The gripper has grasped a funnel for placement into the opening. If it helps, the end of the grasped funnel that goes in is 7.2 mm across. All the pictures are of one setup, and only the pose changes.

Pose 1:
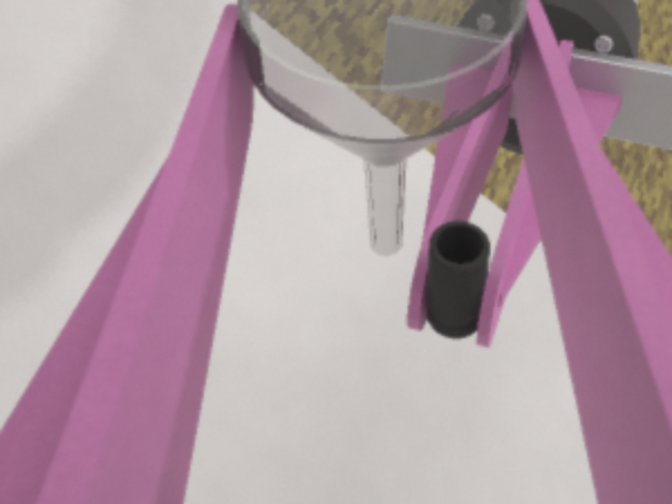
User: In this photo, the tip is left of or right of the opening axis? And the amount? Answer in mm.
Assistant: Left, 13 mm

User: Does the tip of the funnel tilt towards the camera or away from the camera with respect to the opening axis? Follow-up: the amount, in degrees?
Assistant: 0.0°

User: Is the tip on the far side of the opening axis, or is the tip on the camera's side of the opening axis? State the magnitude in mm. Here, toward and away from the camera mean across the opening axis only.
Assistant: Camera's side, 1 mm

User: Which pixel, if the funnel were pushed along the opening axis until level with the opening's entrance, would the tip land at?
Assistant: (386, 247)

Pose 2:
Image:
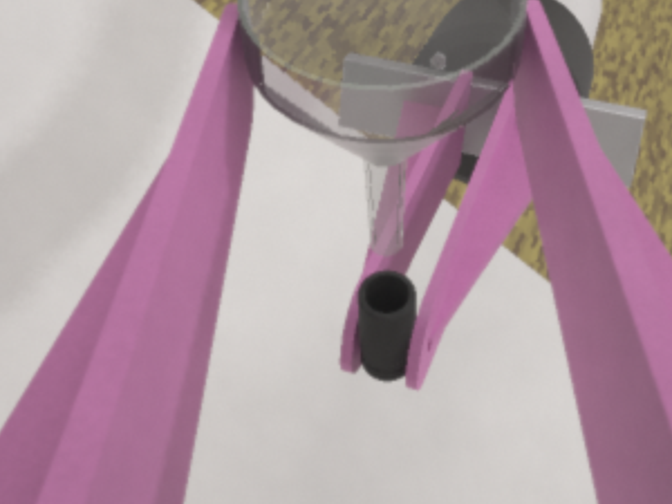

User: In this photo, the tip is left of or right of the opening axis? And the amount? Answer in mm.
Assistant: 0 mm

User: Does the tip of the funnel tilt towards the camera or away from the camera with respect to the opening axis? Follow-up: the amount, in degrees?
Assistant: 0.0°

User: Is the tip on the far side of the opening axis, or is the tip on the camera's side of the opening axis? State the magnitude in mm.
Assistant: 0 mm

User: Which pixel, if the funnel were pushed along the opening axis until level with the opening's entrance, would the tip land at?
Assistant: (387, 293)

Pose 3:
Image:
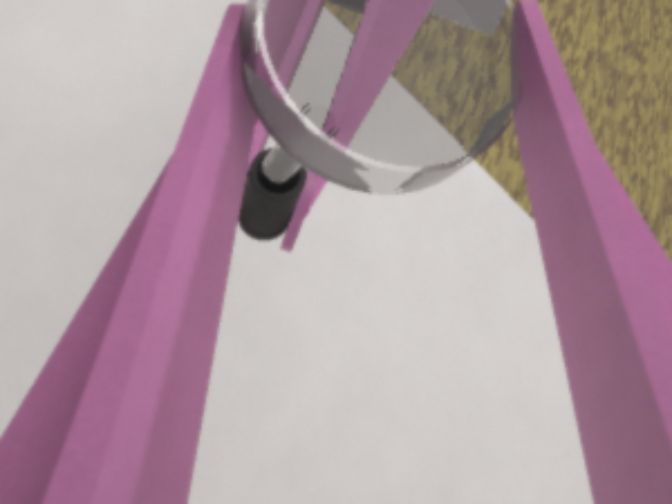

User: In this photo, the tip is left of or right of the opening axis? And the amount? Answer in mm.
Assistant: 0 mm

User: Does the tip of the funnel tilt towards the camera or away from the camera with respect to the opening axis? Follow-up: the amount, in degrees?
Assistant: Away, 2.0°

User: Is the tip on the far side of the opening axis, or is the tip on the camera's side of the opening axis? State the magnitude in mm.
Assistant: Camera's side, 2 mm

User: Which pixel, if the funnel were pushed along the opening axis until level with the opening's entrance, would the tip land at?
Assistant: (273, 180)

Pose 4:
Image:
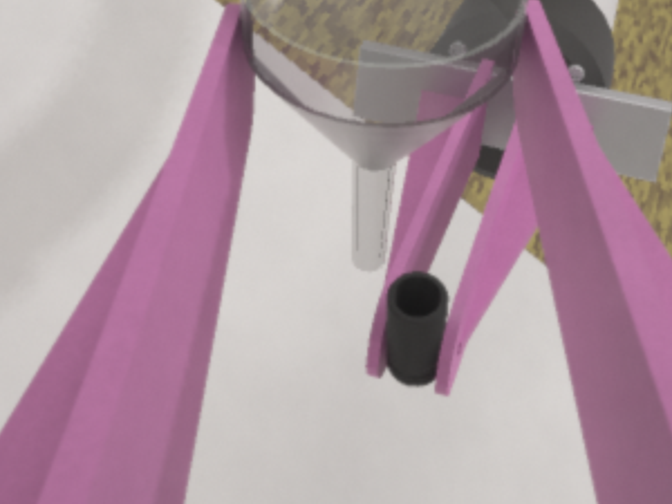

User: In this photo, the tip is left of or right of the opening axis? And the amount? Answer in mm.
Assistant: Left, 9 mm

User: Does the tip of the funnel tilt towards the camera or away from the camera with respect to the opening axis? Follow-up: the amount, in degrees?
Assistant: Towards, 6.2°

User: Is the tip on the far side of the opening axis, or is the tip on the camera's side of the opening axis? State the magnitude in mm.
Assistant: Far side, 2 mm

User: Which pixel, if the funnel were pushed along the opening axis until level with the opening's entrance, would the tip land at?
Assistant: (369, 287)

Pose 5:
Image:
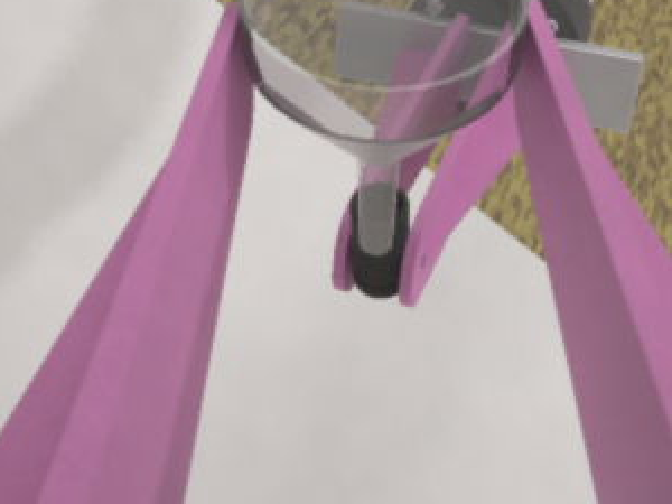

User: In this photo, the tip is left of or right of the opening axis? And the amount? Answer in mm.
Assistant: Left, 1 mm

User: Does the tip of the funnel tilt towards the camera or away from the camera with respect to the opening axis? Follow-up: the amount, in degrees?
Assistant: Away, 1.1°

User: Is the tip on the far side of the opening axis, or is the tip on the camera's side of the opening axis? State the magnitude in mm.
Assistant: Camera's side, 9 mm

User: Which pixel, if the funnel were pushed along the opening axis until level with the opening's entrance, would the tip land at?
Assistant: (375, 243)

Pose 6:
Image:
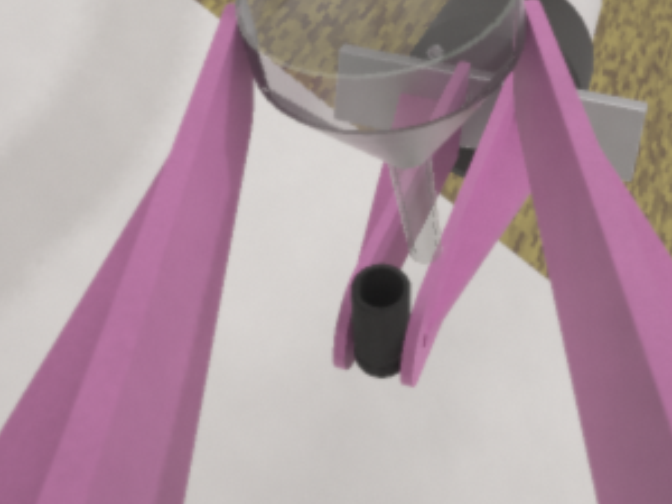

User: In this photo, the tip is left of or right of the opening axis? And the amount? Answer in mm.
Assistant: Right, 8 mm

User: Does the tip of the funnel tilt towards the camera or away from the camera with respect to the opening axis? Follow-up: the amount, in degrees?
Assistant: Towards, 3.1°

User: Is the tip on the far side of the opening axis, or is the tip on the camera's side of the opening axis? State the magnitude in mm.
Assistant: 0 mm

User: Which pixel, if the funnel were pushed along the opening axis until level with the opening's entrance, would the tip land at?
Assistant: (424, 286)
